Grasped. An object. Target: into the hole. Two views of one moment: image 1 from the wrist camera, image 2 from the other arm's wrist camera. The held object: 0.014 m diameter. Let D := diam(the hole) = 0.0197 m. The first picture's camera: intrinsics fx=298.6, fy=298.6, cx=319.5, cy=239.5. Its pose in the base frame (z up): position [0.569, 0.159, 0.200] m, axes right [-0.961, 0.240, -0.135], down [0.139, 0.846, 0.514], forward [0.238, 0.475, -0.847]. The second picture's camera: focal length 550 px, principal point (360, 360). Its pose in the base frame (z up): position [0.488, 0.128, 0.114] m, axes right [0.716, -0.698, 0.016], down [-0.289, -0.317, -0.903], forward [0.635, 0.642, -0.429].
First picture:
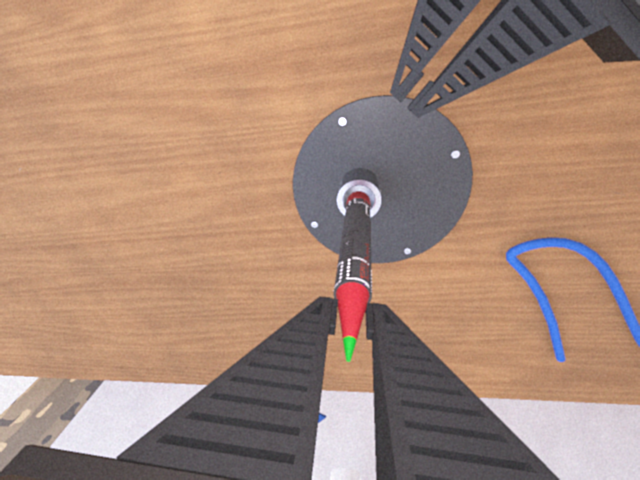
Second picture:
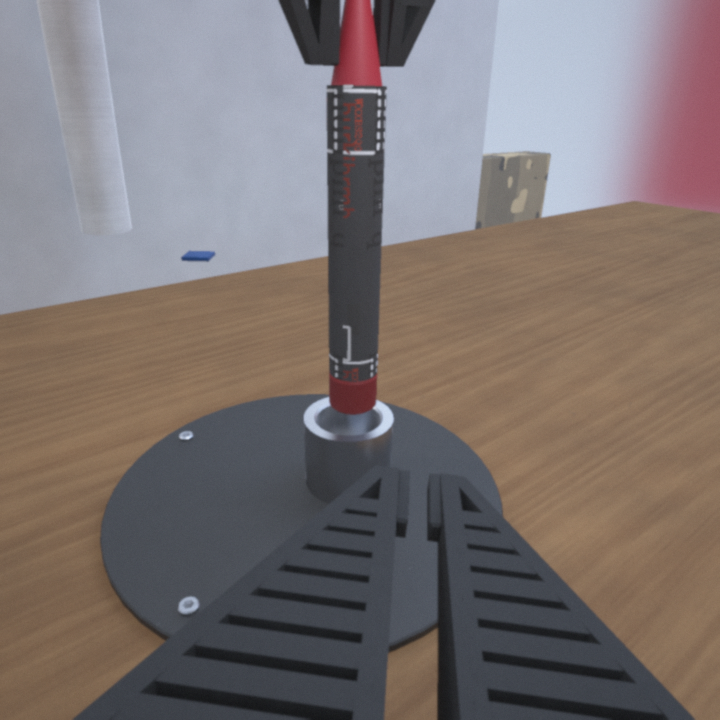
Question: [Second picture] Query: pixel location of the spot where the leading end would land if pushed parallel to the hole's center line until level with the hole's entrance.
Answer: (352, 419)
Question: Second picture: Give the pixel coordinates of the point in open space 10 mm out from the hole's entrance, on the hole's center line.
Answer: (348, 387)
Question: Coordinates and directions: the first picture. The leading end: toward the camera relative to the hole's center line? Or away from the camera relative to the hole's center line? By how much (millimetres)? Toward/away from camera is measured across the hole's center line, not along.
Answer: toward, 2.1 mm
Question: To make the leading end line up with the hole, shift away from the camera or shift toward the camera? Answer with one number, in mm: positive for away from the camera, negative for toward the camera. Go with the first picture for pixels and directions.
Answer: 2.1
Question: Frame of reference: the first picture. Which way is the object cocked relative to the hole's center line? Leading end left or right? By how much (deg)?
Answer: 0°
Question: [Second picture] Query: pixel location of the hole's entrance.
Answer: (348, 416)
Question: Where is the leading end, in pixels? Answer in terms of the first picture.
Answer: (358, 201)
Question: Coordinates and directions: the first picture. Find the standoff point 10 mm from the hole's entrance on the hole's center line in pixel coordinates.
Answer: (358, 207)
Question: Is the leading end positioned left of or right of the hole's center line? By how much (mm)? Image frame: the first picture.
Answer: left, 0.2 mm
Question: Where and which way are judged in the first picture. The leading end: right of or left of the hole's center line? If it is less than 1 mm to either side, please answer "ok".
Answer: ok
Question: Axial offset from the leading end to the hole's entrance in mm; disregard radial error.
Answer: 5.3 mm
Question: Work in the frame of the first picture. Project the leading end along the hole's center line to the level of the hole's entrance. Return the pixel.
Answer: (358, 197)
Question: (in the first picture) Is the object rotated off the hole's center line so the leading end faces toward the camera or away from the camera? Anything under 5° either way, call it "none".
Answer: none
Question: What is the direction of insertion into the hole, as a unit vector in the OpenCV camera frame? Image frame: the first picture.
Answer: [0.14, -0.51, 0.85]
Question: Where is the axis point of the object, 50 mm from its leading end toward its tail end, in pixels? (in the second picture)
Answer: (354, 236)
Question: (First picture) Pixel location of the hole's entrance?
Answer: (358, 200)
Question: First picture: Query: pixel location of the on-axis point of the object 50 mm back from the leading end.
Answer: (355, 244)
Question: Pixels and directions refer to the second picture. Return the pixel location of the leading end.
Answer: (352, 404)
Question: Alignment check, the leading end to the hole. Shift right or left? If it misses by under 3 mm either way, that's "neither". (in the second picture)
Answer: neither
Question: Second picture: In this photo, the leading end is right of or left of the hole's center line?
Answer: right
